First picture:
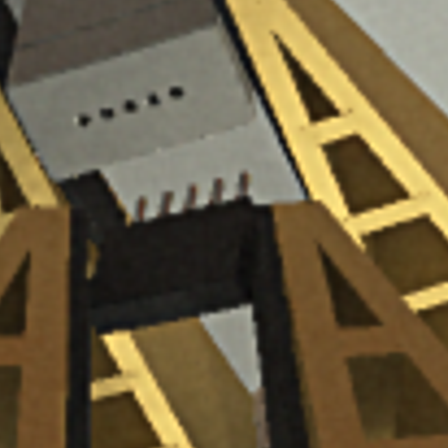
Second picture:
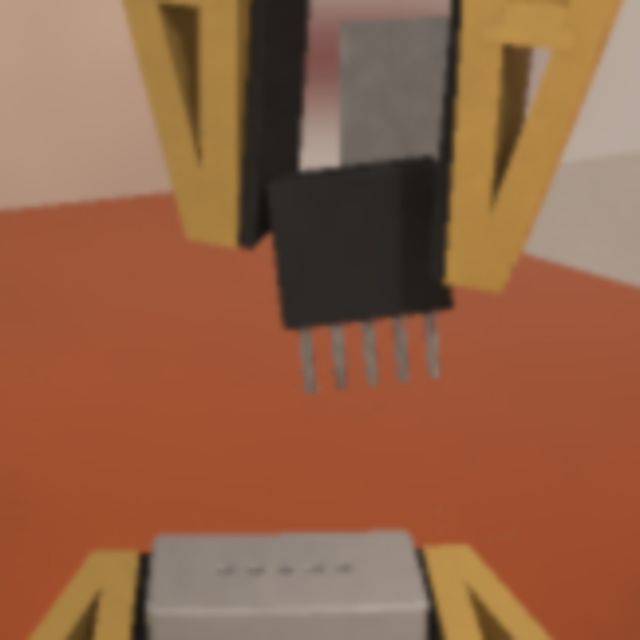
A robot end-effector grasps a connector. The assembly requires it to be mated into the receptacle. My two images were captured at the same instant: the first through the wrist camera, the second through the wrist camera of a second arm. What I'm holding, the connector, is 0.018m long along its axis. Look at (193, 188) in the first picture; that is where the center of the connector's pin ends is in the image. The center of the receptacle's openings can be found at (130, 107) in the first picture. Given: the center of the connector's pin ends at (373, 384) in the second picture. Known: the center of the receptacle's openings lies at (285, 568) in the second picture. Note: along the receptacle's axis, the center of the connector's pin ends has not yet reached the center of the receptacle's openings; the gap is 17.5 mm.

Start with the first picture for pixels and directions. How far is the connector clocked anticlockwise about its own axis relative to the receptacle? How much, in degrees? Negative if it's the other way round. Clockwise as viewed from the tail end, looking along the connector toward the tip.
1
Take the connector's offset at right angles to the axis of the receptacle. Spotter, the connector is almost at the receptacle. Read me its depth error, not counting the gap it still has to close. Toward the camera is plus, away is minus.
+2.7 mm
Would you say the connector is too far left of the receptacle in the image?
No
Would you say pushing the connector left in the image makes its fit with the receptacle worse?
No
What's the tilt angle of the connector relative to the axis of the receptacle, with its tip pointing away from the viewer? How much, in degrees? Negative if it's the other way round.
1
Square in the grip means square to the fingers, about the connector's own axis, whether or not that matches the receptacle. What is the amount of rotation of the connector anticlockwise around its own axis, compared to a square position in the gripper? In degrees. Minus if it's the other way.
22
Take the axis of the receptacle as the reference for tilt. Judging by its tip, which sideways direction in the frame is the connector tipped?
Right
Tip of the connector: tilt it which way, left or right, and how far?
7° to the left
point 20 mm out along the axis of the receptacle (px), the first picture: (120, 224)
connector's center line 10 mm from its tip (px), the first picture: (178, 251)
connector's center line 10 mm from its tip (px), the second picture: (362, 267)
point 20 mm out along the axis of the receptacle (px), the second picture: (286, 357)
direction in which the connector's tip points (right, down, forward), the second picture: [0.11, 0.99, 0.07]
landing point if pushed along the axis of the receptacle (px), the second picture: (367, 567)
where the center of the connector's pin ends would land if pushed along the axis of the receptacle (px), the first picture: (194, 88)
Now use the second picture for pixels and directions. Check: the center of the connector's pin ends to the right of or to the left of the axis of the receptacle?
right
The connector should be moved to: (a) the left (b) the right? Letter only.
a
